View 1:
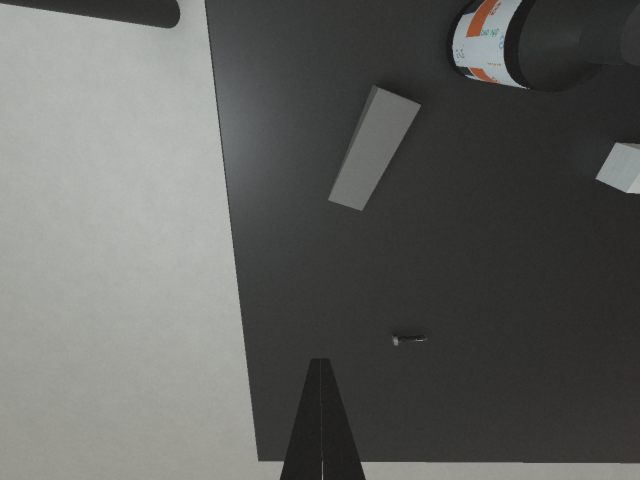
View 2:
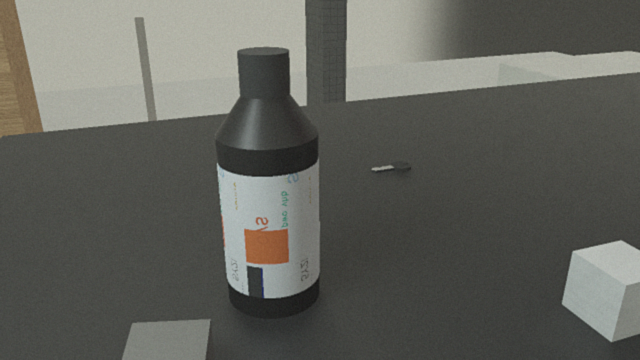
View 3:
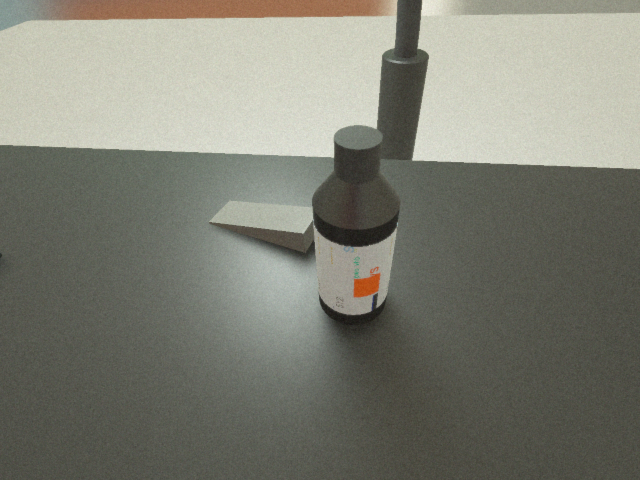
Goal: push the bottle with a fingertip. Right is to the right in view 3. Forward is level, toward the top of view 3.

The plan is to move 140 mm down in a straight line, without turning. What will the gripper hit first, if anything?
Nothing
